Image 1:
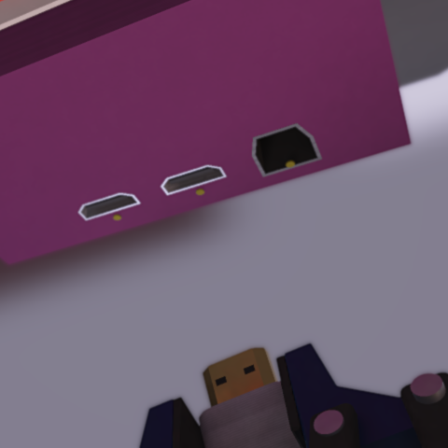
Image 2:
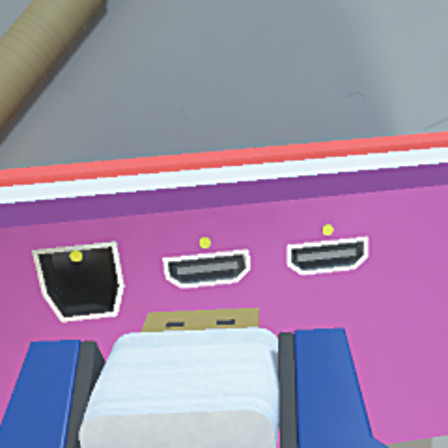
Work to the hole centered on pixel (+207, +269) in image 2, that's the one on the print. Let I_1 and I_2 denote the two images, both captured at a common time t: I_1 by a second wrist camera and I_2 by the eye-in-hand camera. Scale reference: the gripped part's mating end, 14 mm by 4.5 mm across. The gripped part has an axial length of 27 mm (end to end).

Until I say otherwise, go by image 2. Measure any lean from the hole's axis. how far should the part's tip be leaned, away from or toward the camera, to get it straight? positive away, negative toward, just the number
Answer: -1.6°

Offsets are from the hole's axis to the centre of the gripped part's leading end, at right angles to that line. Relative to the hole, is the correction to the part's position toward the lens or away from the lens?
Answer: Away from the lens

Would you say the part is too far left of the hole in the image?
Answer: Yes

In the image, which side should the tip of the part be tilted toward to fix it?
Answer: Left
